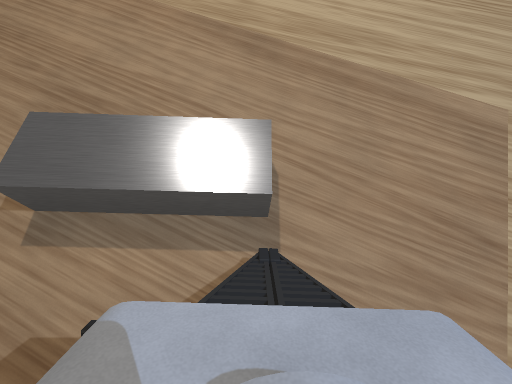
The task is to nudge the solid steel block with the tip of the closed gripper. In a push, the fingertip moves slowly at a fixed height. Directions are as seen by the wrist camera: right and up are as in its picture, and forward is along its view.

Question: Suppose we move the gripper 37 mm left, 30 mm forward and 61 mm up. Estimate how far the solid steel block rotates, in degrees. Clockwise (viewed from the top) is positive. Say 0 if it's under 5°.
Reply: -23
